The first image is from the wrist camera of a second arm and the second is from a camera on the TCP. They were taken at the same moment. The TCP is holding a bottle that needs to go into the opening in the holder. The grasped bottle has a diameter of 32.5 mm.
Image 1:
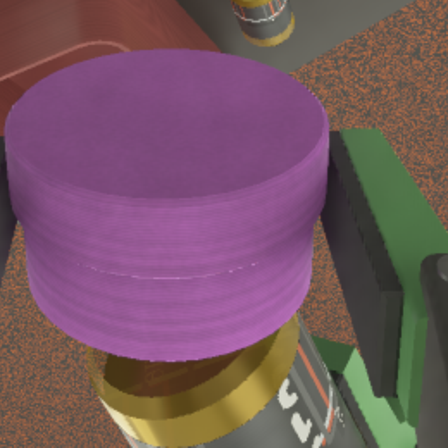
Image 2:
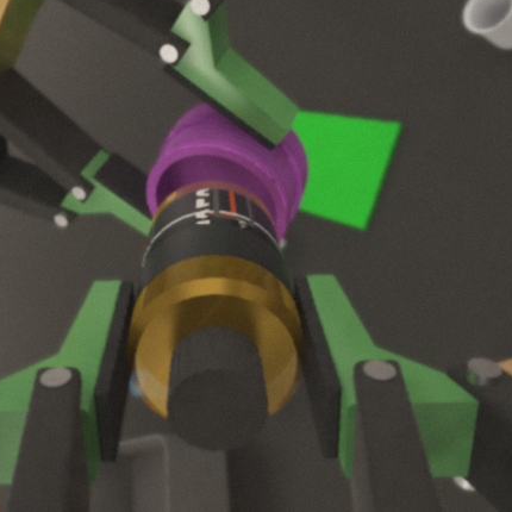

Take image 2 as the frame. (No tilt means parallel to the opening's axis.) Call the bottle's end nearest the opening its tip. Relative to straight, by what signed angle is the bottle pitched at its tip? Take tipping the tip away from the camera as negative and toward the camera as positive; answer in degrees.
-21.1°
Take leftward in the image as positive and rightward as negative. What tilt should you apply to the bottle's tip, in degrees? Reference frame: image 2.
-10.7°
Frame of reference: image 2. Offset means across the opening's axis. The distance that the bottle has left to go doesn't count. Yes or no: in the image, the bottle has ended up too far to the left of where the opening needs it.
No
